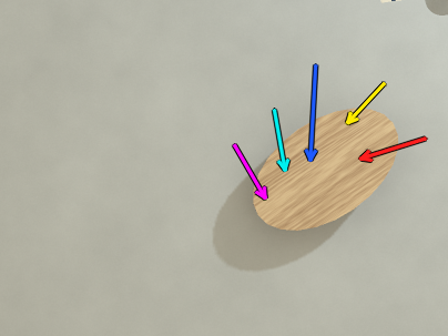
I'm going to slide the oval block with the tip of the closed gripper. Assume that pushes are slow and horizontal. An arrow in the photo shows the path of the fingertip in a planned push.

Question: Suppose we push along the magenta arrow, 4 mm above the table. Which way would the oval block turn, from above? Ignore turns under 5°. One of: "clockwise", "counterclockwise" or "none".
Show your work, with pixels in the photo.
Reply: The push goes from (234, 145) to (265, 197).
In the photo, it goes mostly down.
The center of mass is at (324, 169).
The push's line passes left of the center of mass.
Pushing down, left of the center of mass, turns it counterclockwise.
Answer: counterclockwise
